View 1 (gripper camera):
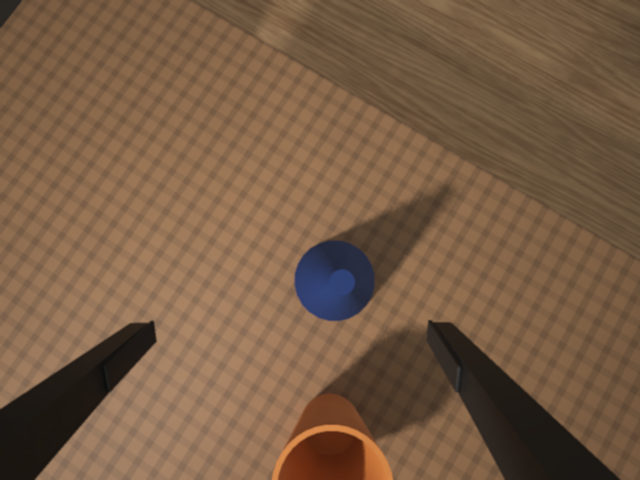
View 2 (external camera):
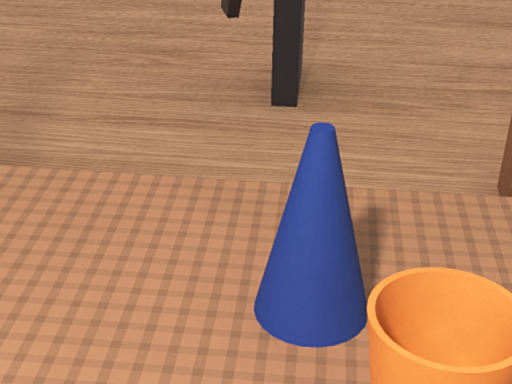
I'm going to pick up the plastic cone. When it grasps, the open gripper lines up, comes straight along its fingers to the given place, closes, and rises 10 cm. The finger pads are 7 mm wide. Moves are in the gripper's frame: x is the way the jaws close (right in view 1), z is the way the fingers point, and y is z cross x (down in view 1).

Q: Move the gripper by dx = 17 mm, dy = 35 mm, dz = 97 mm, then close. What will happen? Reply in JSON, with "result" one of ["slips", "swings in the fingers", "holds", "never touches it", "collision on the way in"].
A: {"result": "slips"}
